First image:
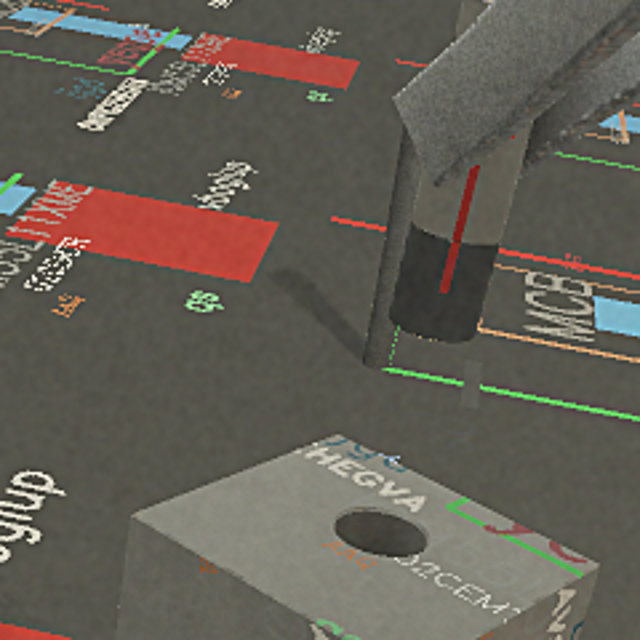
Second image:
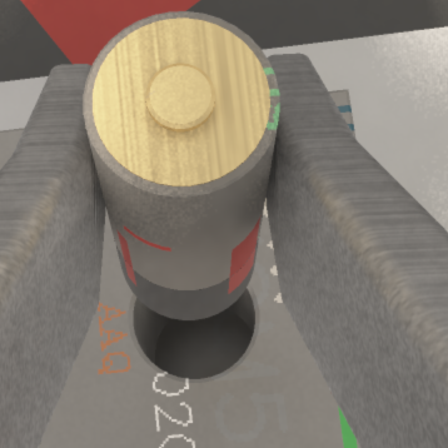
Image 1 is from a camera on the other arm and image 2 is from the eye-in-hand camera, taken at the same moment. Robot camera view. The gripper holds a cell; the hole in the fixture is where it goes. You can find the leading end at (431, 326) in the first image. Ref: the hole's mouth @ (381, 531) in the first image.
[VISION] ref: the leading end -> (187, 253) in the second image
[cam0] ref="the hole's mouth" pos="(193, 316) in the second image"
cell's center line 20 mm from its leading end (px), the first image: (462, 203)
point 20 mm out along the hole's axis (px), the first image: (404, 425)
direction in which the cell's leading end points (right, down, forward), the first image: [-0.17, 0.86, 0.48]
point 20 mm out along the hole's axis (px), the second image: (183, 286)
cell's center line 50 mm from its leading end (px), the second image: (180, 100)
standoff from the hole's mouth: 37.1 mm
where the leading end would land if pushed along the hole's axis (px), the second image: (205, 316)
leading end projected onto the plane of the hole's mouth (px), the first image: (386, 528)
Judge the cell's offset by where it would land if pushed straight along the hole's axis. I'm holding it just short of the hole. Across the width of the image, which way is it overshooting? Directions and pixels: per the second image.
To the right.
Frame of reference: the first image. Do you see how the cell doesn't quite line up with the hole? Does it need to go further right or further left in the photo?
It needs to go further left.
